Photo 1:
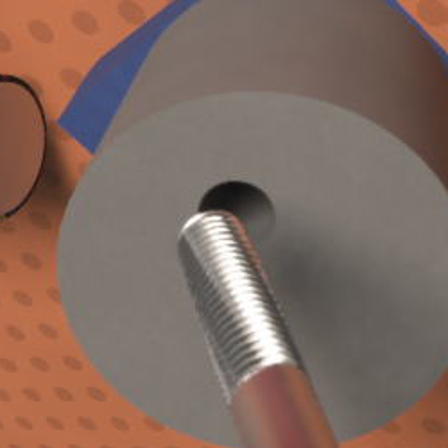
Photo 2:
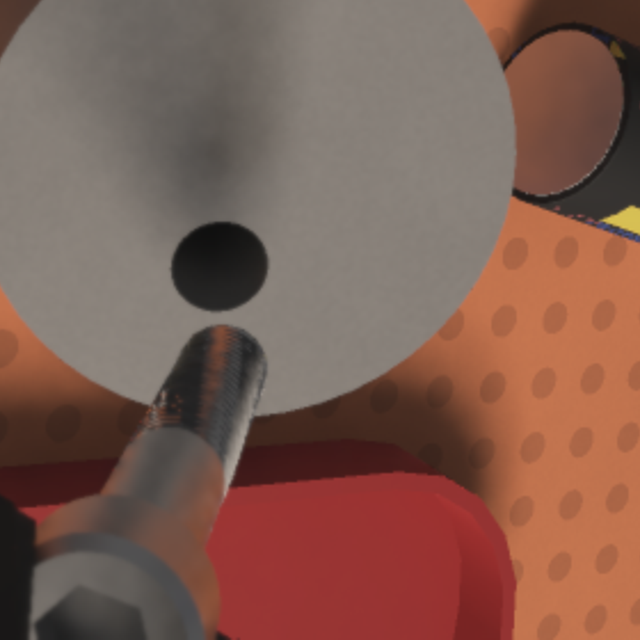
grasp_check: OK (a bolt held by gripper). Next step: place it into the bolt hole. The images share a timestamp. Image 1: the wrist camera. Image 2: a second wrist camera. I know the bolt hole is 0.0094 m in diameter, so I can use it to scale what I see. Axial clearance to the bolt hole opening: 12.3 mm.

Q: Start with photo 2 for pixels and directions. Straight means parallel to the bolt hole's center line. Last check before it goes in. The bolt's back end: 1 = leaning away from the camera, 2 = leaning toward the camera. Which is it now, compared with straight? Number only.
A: 2
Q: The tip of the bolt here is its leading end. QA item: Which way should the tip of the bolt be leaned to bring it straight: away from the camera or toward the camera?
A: The tip should be leaned 16° toward the camera.
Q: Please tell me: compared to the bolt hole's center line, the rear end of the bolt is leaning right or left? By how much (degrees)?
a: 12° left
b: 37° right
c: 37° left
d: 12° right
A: a
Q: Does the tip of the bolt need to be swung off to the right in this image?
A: No.
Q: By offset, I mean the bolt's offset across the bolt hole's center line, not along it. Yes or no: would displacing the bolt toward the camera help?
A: Yes
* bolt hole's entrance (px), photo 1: [236, 215]
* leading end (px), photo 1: [210, 239]
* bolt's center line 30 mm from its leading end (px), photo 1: [276, 412]
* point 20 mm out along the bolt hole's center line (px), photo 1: [211, 309]
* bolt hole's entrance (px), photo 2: [219, 267]
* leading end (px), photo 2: [224, 366]
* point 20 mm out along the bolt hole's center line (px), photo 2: [252, 370]
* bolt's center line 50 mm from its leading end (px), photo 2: [108, 615]
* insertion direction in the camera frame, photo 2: [-0.08, -0.27, 0.96]
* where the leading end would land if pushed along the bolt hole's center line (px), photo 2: [206, 303]
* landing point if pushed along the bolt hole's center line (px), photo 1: [226, 187]
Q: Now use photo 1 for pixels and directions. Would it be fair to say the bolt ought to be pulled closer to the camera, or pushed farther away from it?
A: pushed
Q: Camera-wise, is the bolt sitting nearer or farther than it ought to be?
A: nearer
